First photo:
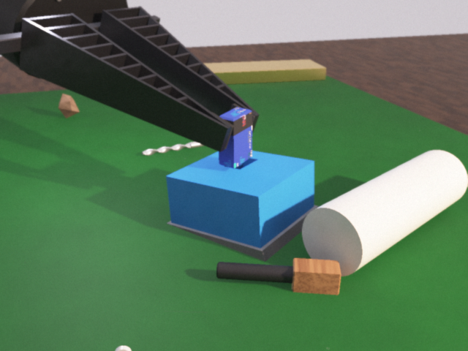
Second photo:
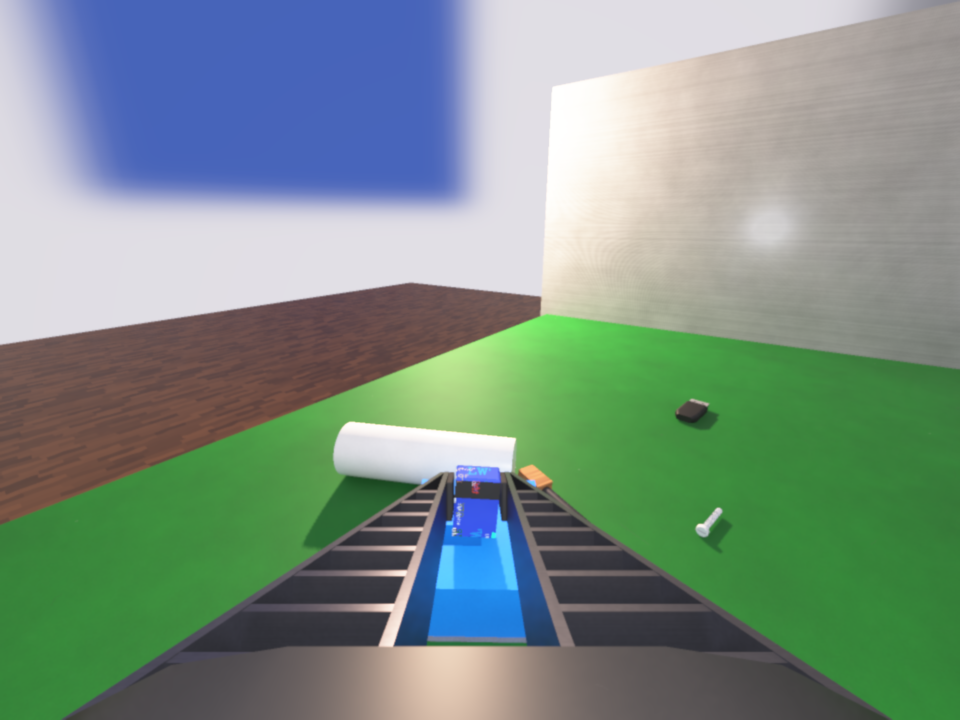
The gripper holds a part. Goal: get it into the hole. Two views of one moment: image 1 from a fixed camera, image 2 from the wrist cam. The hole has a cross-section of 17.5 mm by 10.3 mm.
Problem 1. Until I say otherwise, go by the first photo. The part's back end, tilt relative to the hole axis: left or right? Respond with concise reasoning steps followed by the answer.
Tip at (235, 161)
20 mm back along its center line: (235, 125)
If it were straight, that would be at (233, 124)
The difference has a component of 1.6 px right
At about 1.97 px/mm, that's 1.6 / 1.97 = 0.8 mm
Its back end leans asin(0.8 / 20) = 2° that way, so its tip points left
Final answer: right
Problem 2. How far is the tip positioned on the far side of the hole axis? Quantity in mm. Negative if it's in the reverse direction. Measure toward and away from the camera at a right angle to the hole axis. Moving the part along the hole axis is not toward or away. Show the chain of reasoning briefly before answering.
The first photo: tip at (235, 161), hole at (241, 162)
The second photo: tip at (473, 529), hole at (459, 535)
Let g be the gap along the axis, d the offset away from the first photo's camera, and s the offset to the right in the first photo
s ≈ -3.0 mm
In the first photo it looks 0.9 mm out along the axis: 0.94 g + 0.33 d = 0.9
In the second photo it looks 5.6 mm across the axis (right is positive): -0.85 d - 0.52 s = 5.6
Solving: g = 2.6 mm, d = -4.8 mm
Final answer: -4.8
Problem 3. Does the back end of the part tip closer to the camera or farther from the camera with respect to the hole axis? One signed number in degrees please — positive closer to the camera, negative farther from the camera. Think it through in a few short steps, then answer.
If it were straight, the part would be seen about 71° from end-on
It's seen about 65° from end-on
Its back end leans 71 - 65 = 6° closer to the camera, so its tip points farther from the camera
Final answer: 6
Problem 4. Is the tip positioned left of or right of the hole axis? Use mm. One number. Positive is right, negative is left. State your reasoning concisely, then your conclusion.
Tip at (235, 161), hole at (241, 162)
Gap along the axis ≈ 2.6 mm
Pushed straight in, it lands at (235, 166)
Its miss has a component of 5.6 px left
Scale that way ≈ 1.88 px/mm
Offset = 5.6 / 1.88 = 3.0 mm
Final answer: -3.0
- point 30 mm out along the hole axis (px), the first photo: (238, 107)
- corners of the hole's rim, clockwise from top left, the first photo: (223, 166), (242, 156), (258, 159), (240, 169)
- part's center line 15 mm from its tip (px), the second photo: (476, 498)
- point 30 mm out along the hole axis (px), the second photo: (458, 475)
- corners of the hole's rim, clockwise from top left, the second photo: (439, 524), (481, 525), (481, 545), (436, 545)
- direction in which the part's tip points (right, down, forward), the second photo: [-0.07, 0.95, 0.31]
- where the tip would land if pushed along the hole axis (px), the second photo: (473, 534)
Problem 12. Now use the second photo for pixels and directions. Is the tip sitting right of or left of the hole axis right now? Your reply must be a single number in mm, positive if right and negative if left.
5.6
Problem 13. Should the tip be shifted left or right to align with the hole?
left
